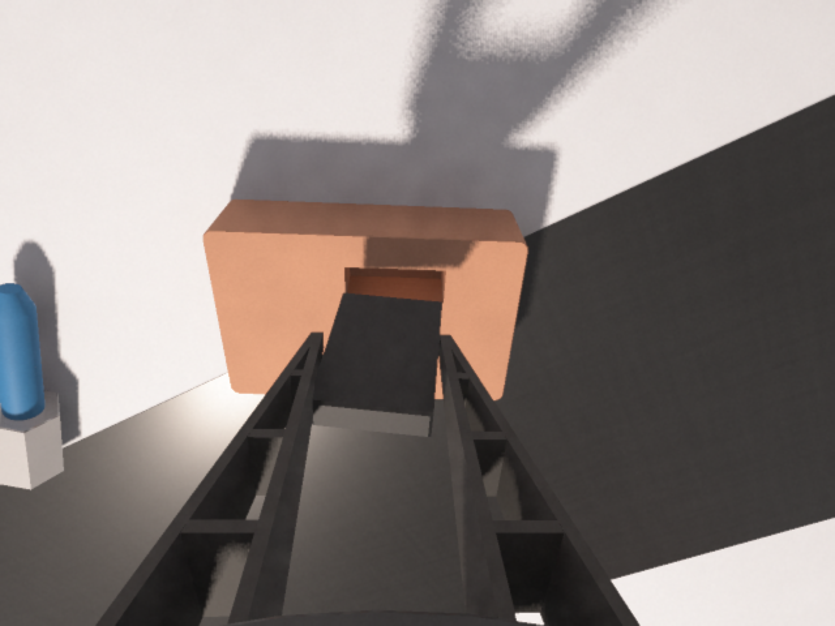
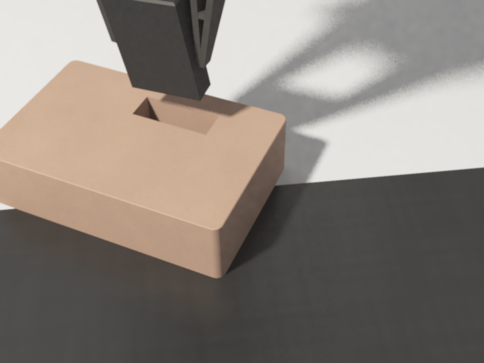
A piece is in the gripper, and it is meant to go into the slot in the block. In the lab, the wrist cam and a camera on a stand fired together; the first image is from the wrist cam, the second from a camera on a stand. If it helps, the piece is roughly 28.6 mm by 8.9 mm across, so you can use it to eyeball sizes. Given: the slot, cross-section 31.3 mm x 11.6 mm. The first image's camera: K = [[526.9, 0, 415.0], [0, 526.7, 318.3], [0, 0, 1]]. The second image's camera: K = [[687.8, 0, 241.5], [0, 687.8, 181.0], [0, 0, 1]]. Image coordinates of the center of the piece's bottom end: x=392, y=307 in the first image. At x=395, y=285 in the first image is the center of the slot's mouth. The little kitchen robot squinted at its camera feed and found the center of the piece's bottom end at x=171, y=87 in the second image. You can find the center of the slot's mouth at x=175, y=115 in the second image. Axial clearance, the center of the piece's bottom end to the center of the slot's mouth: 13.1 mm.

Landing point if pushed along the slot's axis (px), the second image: x=174, y=115
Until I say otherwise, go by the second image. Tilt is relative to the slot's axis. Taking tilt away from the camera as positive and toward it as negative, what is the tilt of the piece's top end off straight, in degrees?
-3°
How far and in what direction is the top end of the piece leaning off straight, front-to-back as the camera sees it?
3° toward the camera
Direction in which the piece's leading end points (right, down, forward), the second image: [0.15, 0.64, 0.75]
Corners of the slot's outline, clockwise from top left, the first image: x=344, y=267, x=446, y=270, x=443, y=302, x=345, y=299
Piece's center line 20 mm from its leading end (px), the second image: x=158, y=44
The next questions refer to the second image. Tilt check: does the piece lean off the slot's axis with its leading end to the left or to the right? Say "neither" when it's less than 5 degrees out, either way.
Right
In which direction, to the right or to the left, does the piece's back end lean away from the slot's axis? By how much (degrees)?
8 degrees left
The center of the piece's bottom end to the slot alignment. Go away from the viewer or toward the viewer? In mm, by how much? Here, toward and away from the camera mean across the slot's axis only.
0.1 mm toward
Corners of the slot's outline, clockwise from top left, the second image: x=147, y=96, x=219, y=116, x=205, y=134, x=132, y=113
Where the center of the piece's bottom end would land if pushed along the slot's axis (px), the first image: x=393, y=285
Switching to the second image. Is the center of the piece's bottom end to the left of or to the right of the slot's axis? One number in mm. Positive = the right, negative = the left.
-0.4
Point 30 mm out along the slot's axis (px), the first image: x=392, y=340
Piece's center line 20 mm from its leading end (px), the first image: x=383, y=355
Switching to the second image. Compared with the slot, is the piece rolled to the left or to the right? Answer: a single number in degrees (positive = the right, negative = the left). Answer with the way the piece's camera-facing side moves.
-1
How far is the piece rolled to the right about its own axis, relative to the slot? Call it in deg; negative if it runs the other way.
-1
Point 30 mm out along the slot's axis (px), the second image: x=168, y=48
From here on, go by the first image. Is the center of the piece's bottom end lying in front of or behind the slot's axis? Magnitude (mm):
0.1 mm behind
